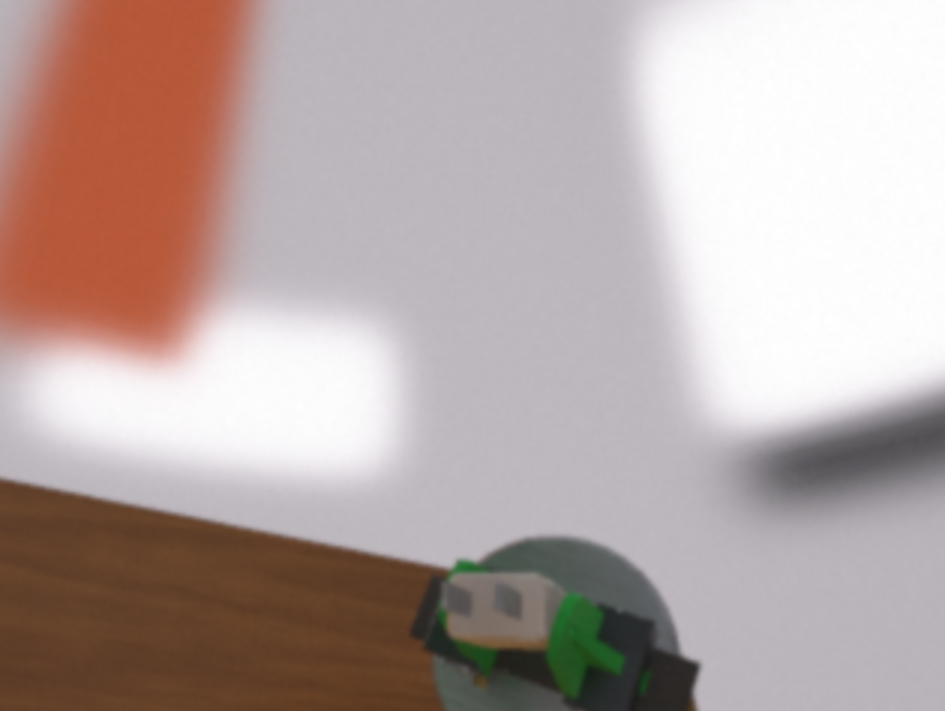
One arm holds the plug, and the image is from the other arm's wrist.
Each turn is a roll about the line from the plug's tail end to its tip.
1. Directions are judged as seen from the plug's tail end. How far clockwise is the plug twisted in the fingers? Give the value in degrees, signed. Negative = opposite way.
+17
